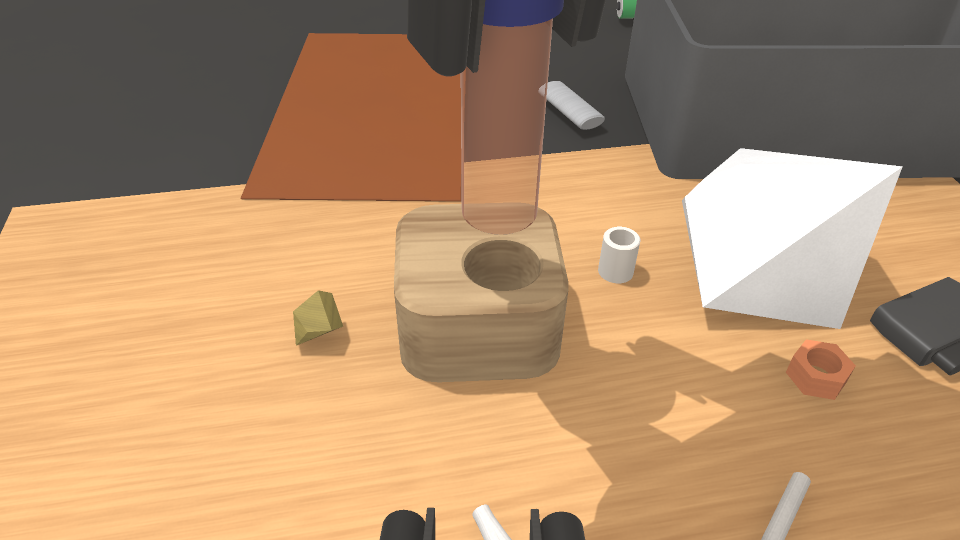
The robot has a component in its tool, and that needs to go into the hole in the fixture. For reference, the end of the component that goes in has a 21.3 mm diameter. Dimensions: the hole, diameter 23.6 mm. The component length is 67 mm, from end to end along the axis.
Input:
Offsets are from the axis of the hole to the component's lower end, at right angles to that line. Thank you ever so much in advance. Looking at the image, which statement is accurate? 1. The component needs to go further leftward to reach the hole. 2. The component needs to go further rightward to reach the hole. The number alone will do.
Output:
2
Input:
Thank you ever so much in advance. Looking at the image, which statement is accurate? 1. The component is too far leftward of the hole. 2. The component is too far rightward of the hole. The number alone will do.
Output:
1
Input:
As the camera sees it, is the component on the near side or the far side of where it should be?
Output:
the near side
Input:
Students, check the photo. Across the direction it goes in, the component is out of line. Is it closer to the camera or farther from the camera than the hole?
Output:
Closer
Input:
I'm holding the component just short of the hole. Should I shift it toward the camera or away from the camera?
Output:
I should shift it away from the camera.
